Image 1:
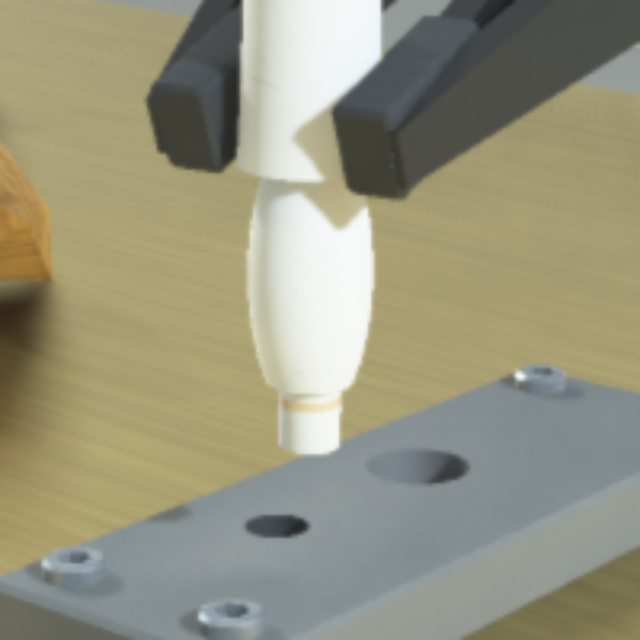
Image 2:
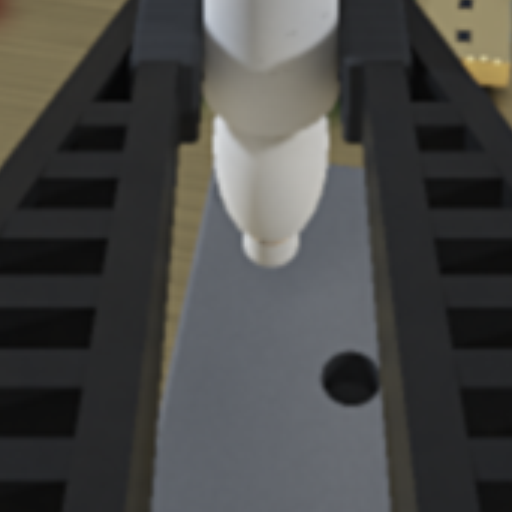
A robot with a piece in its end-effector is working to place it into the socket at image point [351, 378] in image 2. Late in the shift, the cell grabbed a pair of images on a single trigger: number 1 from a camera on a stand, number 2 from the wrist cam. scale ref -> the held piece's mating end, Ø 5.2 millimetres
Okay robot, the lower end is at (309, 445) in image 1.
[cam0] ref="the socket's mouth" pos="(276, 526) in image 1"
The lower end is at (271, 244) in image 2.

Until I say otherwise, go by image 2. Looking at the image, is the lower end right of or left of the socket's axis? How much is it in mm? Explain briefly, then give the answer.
Lower end at (271, 244), socket at (351, 378)
Gap along the axis ≈ 11.4 mm
Pushed straight in, it lands at (271, 311)
Its miss has a component of 81.7 px left
Scale that way ≈ 9.96 px/mm
Offset = 81.7 / 9.96 = 8.2 mm
Answer: left, 8.2 mm
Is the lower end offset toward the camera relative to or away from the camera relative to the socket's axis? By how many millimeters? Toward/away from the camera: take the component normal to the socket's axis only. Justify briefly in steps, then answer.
Image 2: lower end at (271, 244), socket at (351, 378)
Image 1: lower end at (309, 445), socket at (276, 526)
Let g be the gap along the axis, d the offset away from image 2's camera, and s the offset to the right in image 2
s ≈ -8.2 mm
In image 2 it looks 11.7 mm out along the axis: 0.51 g + 0.86 d + 0.04 s = 11.7
In image 1 it looks 6.9 mm out along the axis: 0.93 g - 0.3 d + 0.2 s = 6.9
Solving: g = 11.5 mm, d = 7.2 mm
Answer: away, 7.2 mm
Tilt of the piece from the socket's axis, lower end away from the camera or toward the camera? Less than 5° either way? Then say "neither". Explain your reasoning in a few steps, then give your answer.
Lower end at (271, 244)
30 mm back along its center line: (271, 41)
If it were straight, that would be at (271, 41)
The difference has a component of 0.0 px away from the camera
At about 8.83 px/mm, that's 0.0 / 8.83 = 0.0 mm
Its tail end leans asin(0.0 / 30) = 0° that way
Answer: neither
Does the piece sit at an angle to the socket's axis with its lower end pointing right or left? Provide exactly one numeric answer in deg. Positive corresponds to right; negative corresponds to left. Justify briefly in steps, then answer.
Lower end at (271, 244)
30 mm back along its center line: (271, 41)
If it were straight, that would be at (271, 41)
The difference has a component of 0.0 px left
At about 11.42 px/mm, that's 0.0 / 11.42 = 0.0 mm
Its tail end leans asin(0.0 / 30) = 0° that way
Answer: 0
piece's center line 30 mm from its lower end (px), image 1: (311, 103)
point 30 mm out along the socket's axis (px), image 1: (277, 206)
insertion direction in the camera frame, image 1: [-0.02, 0.97, 0.24]
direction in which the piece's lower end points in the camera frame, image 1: [-0.02, 0.97, 0.24]
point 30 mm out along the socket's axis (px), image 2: (360, 193)
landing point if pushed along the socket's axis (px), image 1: (308, 569)
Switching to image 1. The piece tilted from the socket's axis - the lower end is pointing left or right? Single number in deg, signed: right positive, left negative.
0
